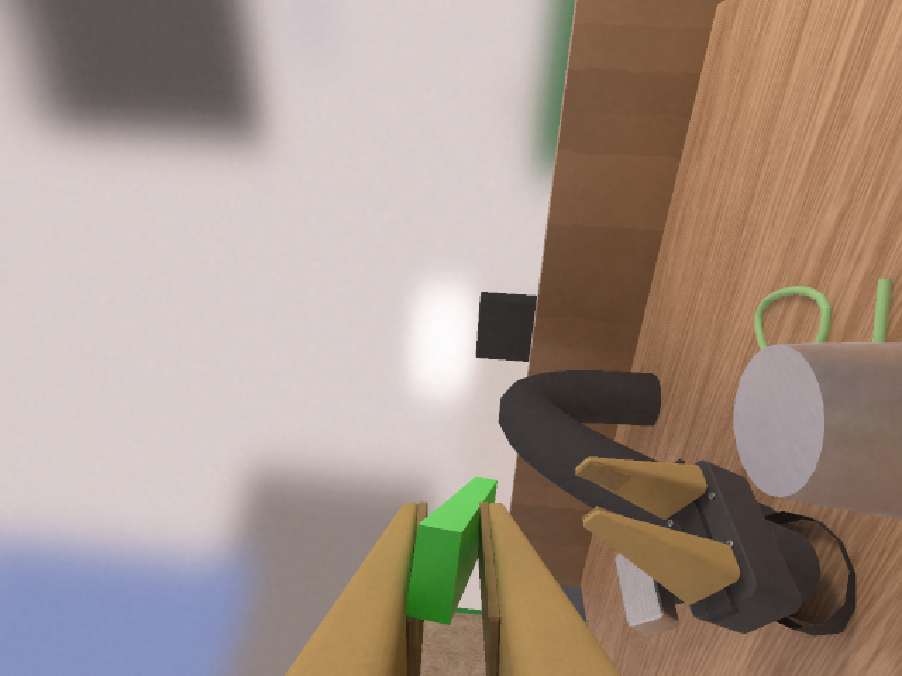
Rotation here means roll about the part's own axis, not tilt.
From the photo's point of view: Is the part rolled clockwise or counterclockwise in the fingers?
Clockwise
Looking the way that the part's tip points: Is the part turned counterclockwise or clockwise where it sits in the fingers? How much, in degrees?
Clockwise, 8 deg
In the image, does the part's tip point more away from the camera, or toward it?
Away
